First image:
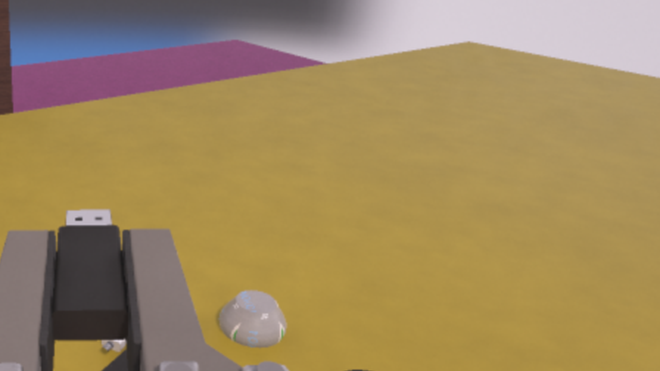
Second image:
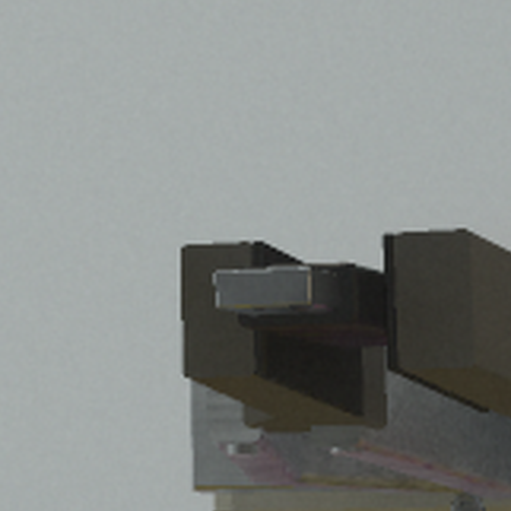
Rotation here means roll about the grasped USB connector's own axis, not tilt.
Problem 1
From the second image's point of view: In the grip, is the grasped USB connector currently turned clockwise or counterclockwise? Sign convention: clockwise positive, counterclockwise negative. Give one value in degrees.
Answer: 0
